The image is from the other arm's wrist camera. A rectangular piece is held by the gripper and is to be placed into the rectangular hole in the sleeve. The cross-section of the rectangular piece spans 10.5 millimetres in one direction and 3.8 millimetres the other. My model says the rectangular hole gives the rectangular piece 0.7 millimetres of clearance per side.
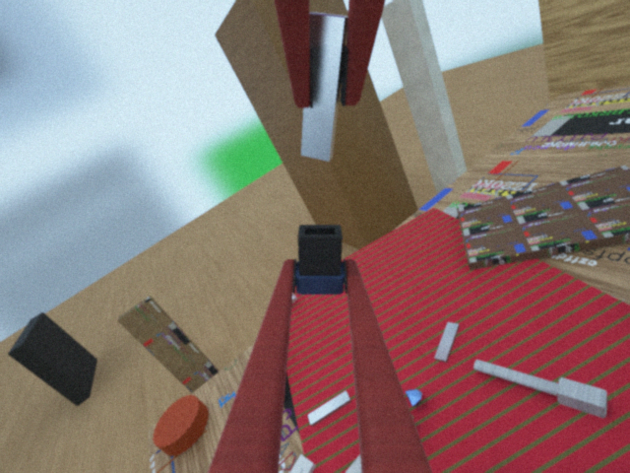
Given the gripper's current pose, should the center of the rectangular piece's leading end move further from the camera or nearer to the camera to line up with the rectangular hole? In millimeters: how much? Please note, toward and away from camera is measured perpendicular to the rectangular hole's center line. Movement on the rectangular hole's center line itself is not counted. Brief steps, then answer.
Leading end at (316, 157), rectangular hole at (320, 230)
Gap along the axis ≈ 30.3 mm
Pushed straight in, it lands at (317, 231)
Its miss has a component of 1.5 px nearer to the camera
Scale that way ≈ 1.17 px/mm
Offset = 1.5 / 1.17 = 1.3 mm
Final answer: Further, 1.3 mm

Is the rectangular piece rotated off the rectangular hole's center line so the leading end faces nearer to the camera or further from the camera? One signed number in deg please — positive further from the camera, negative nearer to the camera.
+8

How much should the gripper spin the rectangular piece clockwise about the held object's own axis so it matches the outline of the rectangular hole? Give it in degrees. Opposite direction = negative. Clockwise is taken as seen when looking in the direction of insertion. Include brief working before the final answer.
Across its leading end, its midline runs from (303, 154) to (330, 160)
Matched to the rectangular hole, that would run from (302, 155) to (331, 158)
So it's rolled about 19° clockwise
Final answer: -19

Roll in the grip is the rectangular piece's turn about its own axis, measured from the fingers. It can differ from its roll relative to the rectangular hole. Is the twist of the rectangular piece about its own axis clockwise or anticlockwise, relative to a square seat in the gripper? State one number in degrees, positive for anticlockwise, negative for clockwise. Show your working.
Across its leading end, its midline runs from (303, 154) to (330, 160)
Square in the fingers, that would run from (302, 156) to (331, 157)
So it's rolled about 28° clockwise
Final answer: -28

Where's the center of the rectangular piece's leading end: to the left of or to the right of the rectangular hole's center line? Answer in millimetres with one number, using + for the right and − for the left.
-1.2

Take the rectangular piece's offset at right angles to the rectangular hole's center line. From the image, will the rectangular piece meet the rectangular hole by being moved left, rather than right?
No

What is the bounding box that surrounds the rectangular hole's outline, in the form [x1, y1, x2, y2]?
[304, 227, 335, 233]

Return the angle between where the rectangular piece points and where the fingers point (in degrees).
8°

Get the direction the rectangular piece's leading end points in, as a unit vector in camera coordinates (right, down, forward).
[-0.08, 0.80, 0.60]

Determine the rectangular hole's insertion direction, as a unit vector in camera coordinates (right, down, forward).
[0.00, 0.88, 0.48]

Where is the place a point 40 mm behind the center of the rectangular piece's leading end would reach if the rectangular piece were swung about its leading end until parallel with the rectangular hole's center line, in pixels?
(316, 23)
